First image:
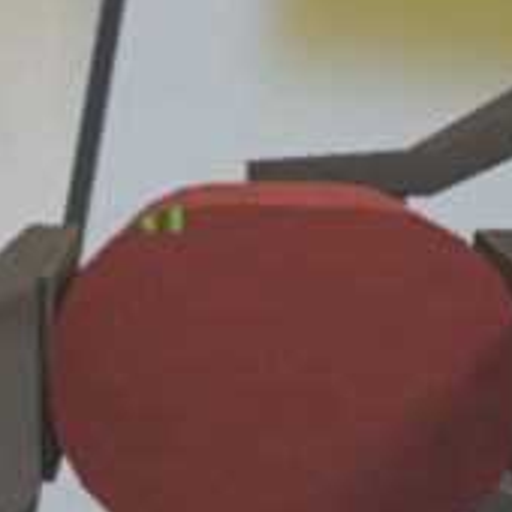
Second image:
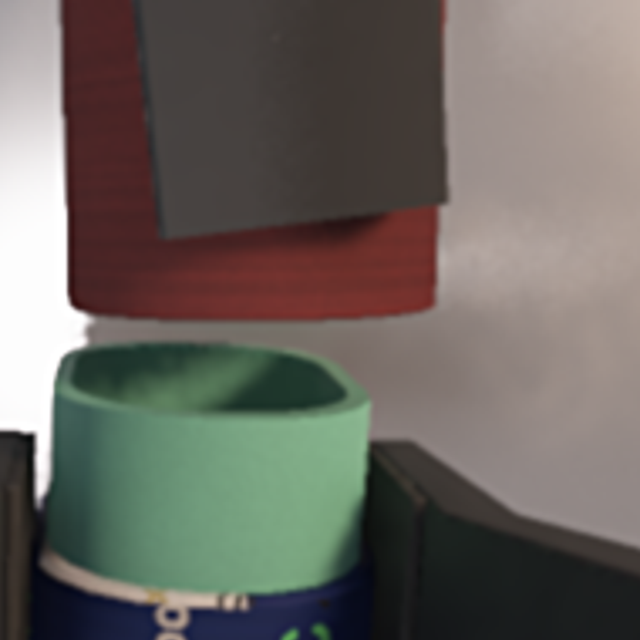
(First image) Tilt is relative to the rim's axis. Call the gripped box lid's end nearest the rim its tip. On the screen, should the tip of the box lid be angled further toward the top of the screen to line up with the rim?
No
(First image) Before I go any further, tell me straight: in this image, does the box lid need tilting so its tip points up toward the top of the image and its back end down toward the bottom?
No
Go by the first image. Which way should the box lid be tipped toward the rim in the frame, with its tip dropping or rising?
dropping
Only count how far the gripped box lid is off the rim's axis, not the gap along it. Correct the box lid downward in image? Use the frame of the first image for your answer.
Yes
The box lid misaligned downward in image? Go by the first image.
No
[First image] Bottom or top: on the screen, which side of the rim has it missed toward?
top
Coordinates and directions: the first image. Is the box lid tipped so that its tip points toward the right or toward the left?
Its tip points toward the right.
